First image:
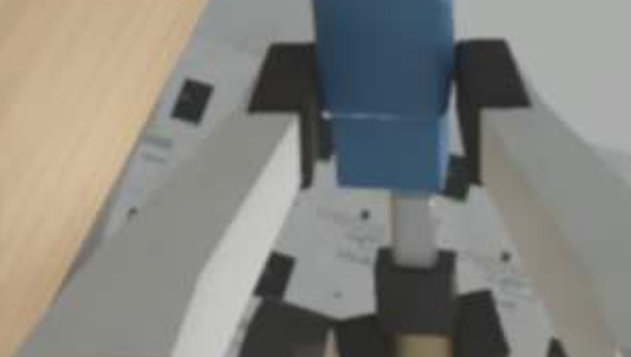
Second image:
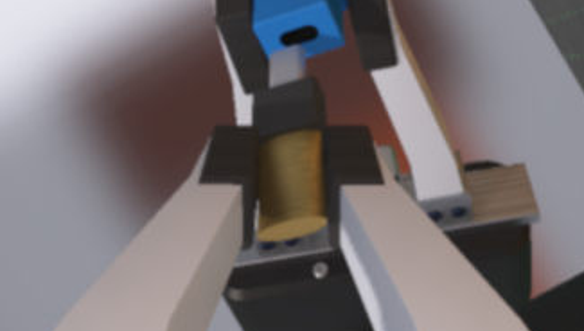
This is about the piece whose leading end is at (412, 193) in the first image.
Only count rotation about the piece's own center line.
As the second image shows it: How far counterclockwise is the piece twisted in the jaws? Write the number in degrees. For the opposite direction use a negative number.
21
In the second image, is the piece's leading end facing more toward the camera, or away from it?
Away
